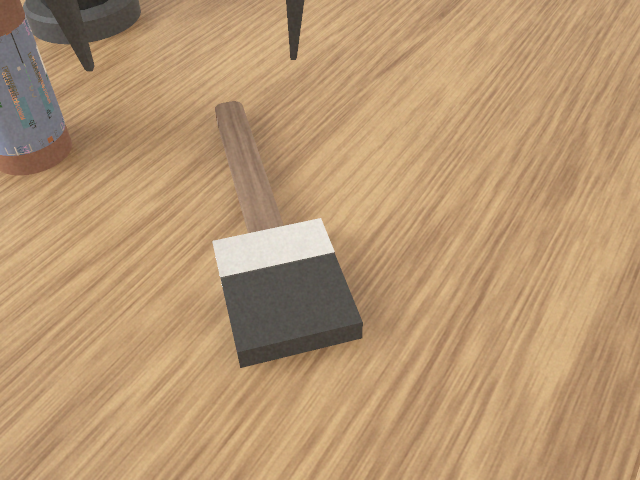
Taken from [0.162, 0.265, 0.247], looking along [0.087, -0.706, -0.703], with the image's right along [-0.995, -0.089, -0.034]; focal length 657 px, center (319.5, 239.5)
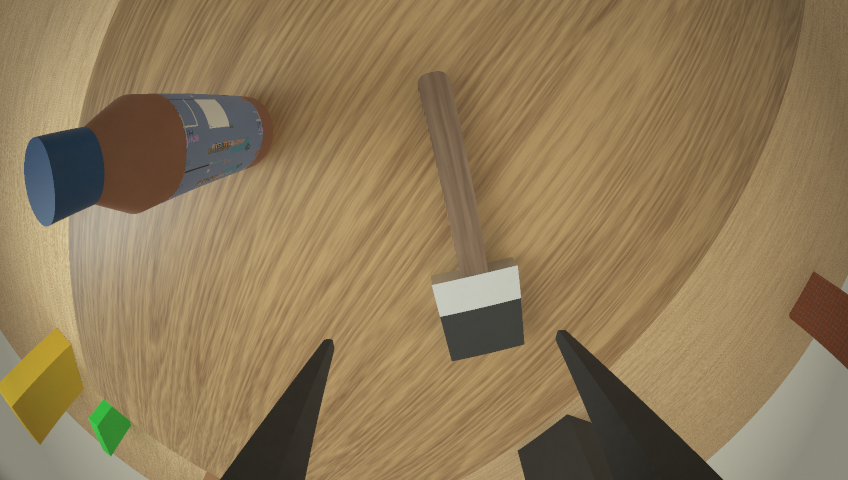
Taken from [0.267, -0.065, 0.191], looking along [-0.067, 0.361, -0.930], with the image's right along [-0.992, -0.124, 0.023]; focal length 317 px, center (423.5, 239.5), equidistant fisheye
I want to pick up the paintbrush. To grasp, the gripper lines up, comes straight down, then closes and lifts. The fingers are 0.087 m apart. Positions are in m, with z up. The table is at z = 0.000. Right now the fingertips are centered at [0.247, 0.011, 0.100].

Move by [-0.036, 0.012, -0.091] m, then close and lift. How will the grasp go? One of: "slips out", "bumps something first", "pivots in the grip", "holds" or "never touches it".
holds
